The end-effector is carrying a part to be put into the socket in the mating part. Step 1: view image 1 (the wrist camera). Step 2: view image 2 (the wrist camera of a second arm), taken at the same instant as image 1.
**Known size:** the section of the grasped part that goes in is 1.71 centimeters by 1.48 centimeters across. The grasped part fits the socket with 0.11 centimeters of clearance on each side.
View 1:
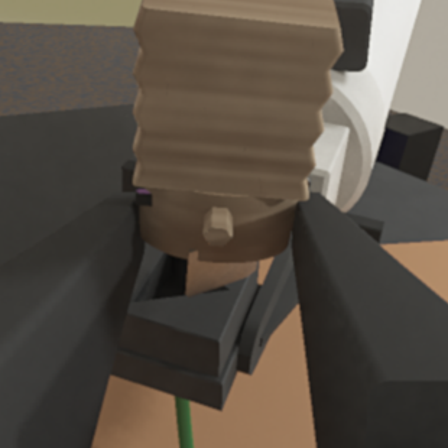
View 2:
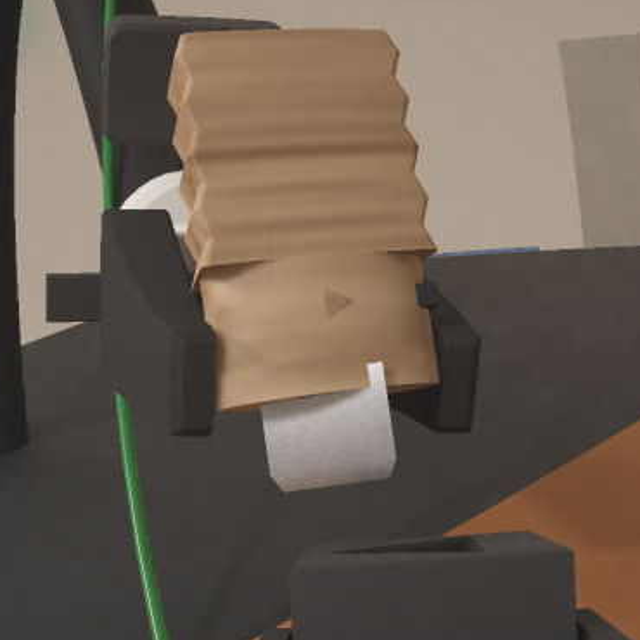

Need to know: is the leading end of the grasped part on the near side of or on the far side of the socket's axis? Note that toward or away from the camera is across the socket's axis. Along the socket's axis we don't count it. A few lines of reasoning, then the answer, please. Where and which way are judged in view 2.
View 2: tip at (343, 483), socket at (425, 546)
View 1: tip at (210, 273), socket at (176, 275)
Let g be the gap along the axis, d the offset away from view 2's camera, and s the offset to the right in view 2
s ≈ -10.3 mm
In view 2 it looks 9.2 mm out along the axis: 1.0 g + 0.1 d = 9.2
In view 1 it looks -0.1 mm out along the axis: 0.68 g - 0.66 d + 0.3 s = -0.1
Solving: g = 8.8 mm, d = 4.5 mm
Answer: far side

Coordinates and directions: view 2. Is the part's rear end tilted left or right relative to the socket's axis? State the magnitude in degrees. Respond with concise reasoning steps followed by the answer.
Tip at (343, 483)
50 mm back along its center line: (291, 135)
If it were straight, that would be at (316, 132)
The difference has a component of 25.2 px left
At about 7.02 px/mm, that's 25.2 / 7.02 = 3.6 mm
Its rear end leans asin(3.6 / 50) = 4° that way, so its tip points right
Answer: 4° left

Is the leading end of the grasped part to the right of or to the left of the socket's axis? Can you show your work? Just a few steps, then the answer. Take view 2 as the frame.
Tip at (343, 483), socket at (425, 546)
Gap along the axis ≈ 8.8 mm
Pushed straight in, it lands at (348, 548)
Its miss has a component of 77.4 px left
Scale that way ≈ 7.52 px/mm
Offset = 77.4 / 7.52 = 10.3 mm
Answer: left

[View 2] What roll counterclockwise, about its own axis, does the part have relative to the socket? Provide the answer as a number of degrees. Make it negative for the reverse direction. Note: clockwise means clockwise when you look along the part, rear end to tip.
18
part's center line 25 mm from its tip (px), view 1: (220, 187)
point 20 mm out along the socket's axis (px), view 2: (415, 393)
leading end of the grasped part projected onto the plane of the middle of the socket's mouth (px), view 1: (210, 300)
